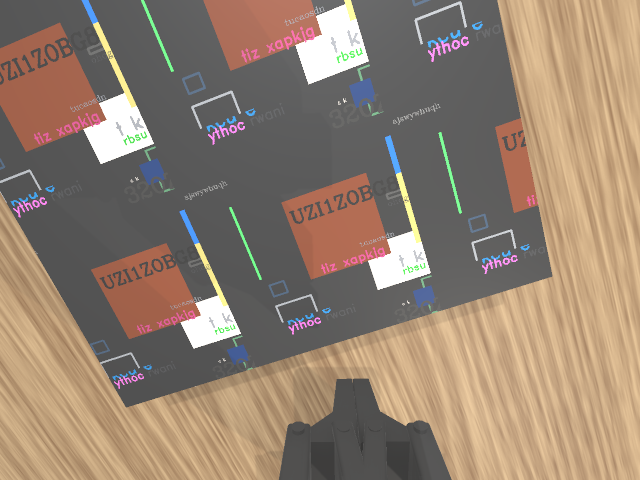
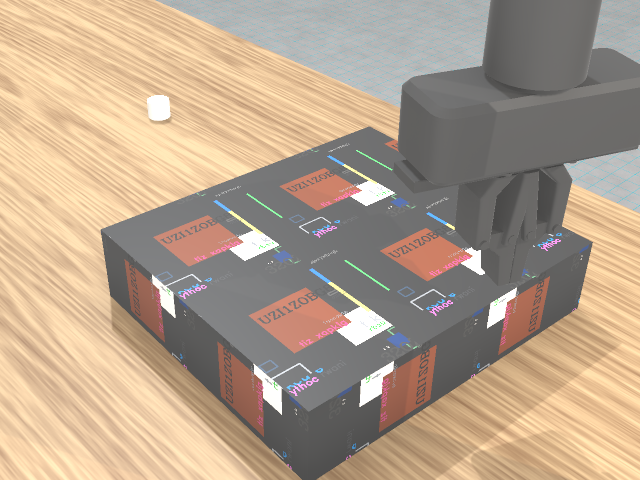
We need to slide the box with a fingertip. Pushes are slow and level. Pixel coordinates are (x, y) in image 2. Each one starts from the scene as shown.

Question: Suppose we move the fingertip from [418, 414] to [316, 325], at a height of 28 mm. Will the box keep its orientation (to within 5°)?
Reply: No

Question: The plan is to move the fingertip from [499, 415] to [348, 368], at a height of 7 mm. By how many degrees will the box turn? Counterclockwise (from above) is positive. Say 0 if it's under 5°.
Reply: -20

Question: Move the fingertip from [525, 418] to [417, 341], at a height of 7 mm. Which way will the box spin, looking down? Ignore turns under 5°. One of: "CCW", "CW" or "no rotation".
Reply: no rotation

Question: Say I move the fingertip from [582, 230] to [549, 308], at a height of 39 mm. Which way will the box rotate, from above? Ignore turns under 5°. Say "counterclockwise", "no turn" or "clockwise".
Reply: clockwise

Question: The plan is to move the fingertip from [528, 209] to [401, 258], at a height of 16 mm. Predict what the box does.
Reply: It slides along with almost no turn.

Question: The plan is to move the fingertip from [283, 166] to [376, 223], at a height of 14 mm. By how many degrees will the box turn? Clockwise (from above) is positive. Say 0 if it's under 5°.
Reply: 20
